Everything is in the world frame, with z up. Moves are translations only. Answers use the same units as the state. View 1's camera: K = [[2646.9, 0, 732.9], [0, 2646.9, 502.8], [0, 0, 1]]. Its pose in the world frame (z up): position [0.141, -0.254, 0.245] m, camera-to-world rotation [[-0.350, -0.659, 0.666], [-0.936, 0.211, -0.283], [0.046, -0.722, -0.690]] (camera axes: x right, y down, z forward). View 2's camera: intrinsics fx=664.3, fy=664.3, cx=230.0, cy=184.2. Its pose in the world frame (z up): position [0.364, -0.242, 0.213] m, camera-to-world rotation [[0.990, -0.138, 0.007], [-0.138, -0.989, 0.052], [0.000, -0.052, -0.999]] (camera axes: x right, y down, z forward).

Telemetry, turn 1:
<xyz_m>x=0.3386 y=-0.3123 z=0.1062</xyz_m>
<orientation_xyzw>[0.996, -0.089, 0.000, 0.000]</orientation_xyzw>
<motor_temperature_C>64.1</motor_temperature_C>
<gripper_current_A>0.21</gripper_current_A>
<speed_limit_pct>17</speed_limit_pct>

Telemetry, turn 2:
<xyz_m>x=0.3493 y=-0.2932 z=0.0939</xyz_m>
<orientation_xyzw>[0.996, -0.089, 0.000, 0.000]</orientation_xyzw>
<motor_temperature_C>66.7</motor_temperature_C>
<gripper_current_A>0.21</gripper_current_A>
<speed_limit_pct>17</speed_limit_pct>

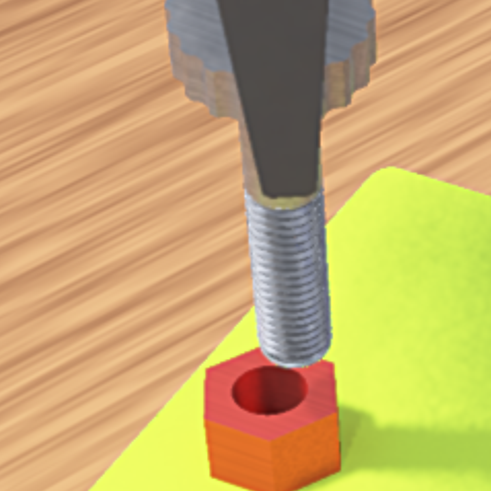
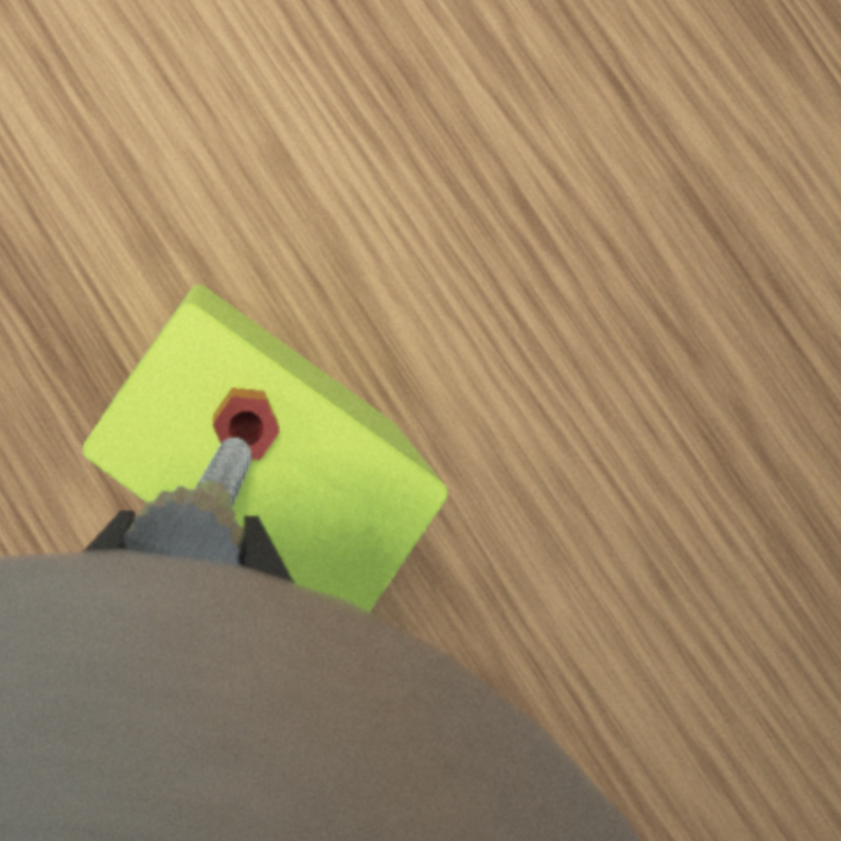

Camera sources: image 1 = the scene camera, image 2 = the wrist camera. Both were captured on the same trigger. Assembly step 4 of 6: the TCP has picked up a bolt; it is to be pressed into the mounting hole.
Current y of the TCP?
-0.2932 m

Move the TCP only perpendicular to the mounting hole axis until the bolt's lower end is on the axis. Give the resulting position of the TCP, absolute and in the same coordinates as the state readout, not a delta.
x=0.3525 y=-0.2905 z=0.0939
